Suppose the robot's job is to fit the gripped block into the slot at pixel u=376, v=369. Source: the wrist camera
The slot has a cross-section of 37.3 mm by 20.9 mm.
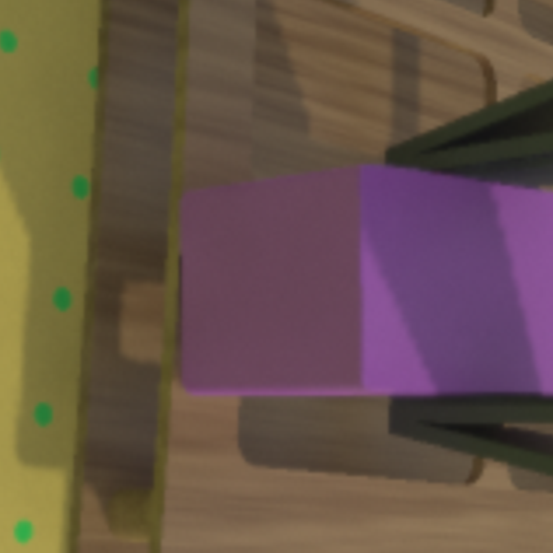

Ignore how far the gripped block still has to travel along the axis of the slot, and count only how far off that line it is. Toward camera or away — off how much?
9 mm toward the camera.
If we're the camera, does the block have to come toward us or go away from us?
away from us
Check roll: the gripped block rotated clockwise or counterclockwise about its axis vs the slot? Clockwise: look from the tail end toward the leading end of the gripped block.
counterclockwise
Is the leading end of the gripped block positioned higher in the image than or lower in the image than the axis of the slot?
higher
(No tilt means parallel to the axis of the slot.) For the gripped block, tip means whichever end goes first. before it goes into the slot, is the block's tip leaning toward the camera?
no
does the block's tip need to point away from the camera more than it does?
no
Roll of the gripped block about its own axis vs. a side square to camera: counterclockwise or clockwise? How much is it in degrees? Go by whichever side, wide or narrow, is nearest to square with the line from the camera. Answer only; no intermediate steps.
clockwise, 5.2 degrees
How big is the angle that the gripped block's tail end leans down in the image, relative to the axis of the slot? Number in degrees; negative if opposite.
-0.2
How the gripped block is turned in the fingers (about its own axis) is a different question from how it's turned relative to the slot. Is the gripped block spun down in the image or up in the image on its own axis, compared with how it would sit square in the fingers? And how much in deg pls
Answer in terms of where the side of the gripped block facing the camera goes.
0.0 degrees
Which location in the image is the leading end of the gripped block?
(317,299)
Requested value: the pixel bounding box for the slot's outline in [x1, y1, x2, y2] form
[235, 234, 492, 487]
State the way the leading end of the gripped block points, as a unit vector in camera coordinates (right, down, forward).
[-0.50, 0.00, 0.87]
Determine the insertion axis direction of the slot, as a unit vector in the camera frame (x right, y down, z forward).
[-0.53, 0.00, 0.85]
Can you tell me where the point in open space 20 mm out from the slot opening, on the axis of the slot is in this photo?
(542,366)
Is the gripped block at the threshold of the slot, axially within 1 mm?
yes
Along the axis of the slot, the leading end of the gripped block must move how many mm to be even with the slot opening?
1 mm
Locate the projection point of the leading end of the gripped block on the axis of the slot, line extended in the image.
(381,369)
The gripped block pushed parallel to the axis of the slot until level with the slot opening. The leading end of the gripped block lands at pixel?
(312,300)
